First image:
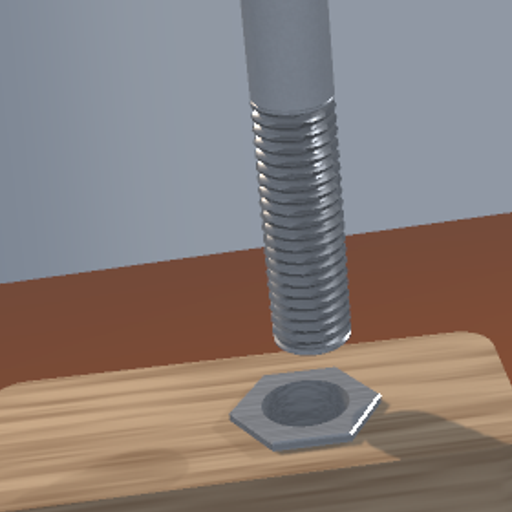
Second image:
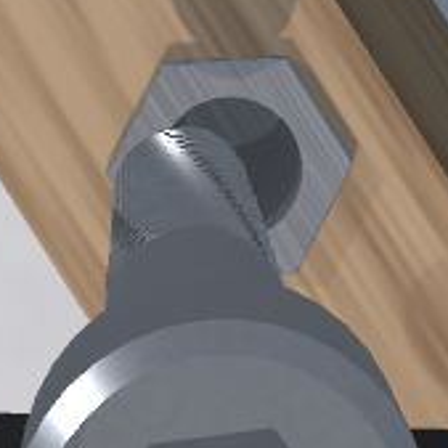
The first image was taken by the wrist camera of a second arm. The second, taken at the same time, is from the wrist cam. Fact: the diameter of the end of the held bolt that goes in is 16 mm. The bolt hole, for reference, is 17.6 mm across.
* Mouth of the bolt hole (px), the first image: (305, 402)
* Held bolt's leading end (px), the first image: (312, 335)
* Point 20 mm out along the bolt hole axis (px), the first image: (299, 314)
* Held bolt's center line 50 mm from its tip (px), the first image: (293, 105)
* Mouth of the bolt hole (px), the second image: (230, 169)
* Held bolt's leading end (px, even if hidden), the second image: (181, 194)
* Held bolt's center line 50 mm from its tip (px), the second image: (195, 311)
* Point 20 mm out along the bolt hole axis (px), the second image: (229, 206)
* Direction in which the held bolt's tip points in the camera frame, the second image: [-0.06, 0.02, 1.00]
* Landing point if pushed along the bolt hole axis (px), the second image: (185, 171)
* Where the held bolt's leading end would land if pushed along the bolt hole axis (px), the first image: (316, 388)

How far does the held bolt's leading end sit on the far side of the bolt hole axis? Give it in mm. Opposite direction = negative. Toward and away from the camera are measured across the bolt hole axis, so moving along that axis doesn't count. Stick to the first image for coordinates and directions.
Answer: 5

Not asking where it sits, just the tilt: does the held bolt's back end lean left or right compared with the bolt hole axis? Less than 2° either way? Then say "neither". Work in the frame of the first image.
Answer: neither

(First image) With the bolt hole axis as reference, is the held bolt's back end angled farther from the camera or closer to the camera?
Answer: Closer

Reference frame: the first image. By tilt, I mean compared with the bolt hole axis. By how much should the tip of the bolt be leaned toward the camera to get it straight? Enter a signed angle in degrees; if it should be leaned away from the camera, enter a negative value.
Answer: 3°

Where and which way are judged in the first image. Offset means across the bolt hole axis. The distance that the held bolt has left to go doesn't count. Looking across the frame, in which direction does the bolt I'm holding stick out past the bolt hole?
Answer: To the right.

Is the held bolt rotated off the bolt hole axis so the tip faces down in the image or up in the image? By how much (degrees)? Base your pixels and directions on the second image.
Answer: Down, 1°

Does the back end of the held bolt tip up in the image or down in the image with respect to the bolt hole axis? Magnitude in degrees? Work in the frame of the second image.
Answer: Up, 1°

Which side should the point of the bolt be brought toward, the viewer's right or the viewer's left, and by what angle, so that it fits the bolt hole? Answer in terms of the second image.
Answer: The viewer's right, 3°
